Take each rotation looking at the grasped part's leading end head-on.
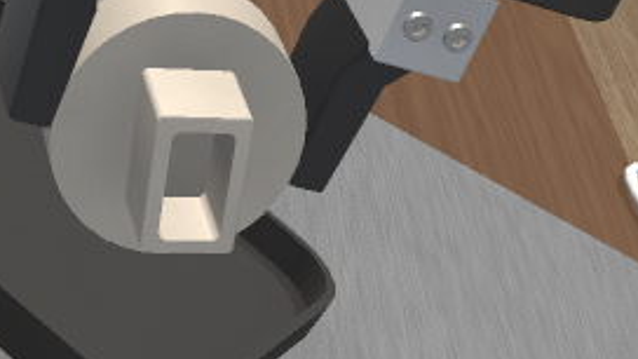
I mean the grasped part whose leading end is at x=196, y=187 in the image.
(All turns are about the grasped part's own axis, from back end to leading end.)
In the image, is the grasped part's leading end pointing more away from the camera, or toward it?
toward

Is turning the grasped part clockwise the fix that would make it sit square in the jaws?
yes

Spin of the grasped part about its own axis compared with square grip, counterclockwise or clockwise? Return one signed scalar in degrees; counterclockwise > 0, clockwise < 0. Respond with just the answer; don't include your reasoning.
14
